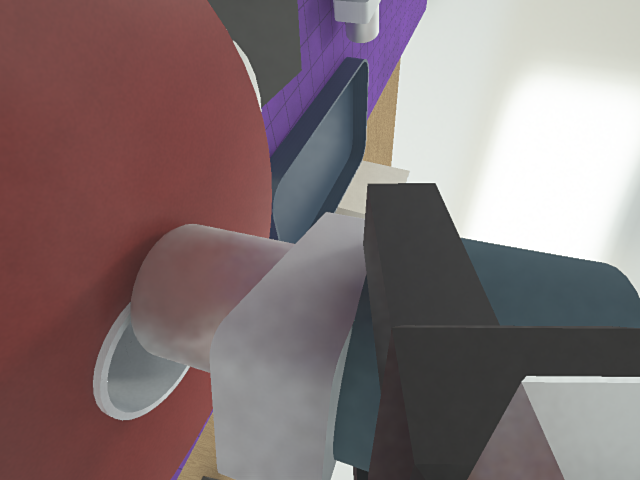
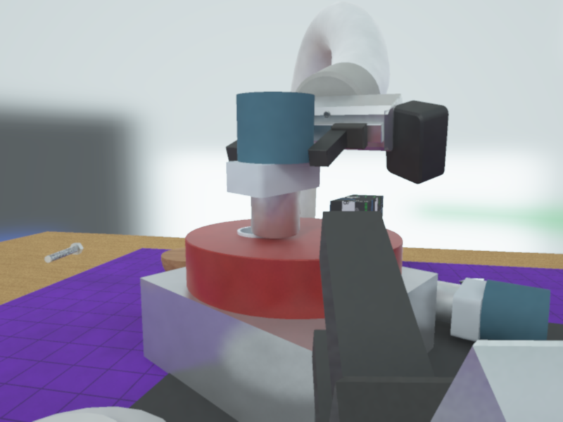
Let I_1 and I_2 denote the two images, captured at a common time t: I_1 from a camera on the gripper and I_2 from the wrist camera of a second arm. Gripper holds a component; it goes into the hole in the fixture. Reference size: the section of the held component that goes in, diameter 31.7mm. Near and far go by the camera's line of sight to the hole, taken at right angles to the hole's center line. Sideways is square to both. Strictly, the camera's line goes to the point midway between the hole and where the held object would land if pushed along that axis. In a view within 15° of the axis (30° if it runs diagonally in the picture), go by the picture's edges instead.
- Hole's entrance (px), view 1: (162, 346)
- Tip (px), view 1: (177, 287)
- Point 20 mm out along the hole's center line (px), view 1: (231, 376)
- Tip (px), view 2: (275, 231)
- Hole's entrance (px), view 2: (263, 230)
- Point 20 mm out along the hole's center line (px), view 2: (263, 201)
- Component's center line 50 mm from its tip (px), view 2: (275, 154)
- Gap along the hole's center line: 1.5 mm
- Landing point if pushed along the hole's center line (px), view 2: (275, 233)
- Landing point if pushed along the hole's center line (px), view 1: (172, 285)
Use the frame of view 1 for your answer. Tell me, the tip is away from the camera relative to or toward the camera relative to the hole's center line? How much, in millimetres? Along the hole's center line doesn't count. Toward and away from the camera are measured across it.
Toward, 8.1 mm
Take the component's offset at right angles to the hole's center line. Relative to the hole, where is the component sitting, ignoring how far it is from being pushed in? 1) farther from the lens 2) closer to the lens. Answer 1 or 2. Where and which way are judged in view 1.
2
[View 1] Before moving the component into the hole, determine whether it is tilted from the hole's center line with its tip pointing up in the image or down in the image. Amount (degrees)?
Down, 5.3°
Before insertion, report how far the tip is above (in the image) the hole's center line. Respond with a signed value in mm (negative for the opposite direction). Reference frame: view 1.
14.0
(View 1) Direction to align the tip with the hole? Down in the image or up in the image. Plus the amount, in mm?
Down, 14.0 mm
